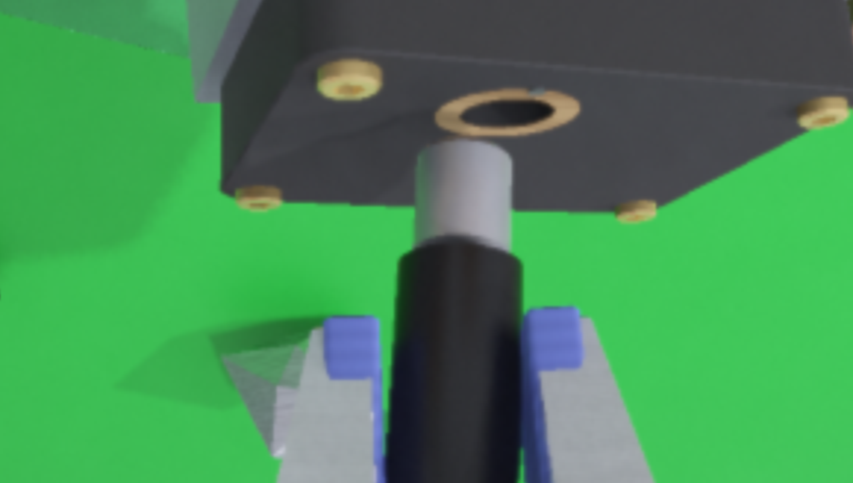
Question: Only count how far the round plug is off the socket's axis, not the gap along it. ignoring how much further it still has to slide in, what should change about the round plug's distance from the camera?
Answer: make it farther
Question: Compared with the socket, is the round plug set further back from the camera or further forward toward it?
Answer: Further forward
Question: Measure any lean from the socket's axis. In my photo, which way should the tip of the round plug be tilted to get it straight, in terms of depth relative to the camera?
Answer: Toward the camera
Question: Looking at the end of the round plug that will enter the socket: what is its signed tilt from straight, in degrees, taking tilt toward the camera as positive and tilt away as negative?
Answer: -11°
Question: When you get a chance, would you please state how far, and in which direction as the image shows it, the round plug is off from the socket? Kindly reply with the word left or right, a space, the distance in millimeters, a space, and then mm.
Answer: left 5.1 mm
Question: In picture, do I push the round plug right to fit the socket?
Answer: Yes
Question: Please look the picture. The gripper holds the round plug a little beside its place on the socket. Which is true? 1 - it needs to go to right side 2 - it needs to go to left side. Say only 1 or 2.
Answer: 1
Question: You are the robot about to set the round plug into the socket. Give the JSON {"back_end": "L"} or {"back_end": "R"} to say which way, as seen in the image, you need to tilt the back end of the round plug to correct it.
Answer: {"back_end": "R"}
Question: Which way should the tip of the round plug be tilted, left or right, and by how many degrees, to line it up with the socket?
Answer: Left, 4 degrees
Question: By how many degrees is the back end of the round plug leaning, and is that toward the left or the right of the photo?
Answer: 4°, toward the left.
